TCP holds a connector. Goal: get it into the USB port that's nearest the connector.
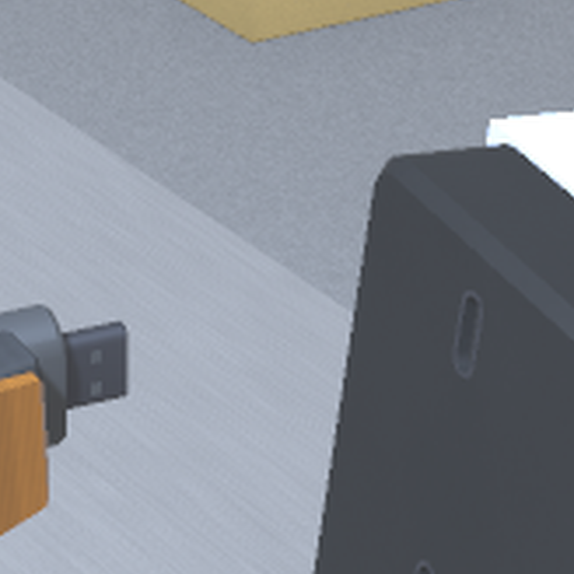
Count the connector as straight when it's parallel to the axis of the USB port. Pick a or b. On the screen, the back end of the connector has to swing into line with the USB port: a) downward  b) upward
b
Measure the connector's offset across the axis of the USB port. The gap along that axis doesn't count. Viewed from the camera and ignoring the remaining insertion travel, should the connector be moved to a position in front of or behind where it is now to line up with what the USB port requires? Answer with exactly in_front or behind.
behind
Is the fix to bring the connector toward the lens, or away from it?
Away from the lens, 5.4 mm.
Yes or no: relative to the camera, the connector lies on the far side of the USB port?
No
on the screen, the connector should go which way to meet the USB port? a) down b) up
a
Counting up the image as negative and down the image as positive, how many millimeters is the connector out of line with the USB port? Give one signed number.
-2.3 mm
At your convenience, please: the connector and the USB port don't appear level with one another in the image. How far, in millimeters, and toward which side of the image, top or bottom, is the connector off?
Toward the top, 2.3 mm
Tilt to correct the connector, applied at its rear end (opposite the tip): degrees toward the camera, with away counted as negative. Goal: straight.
7°
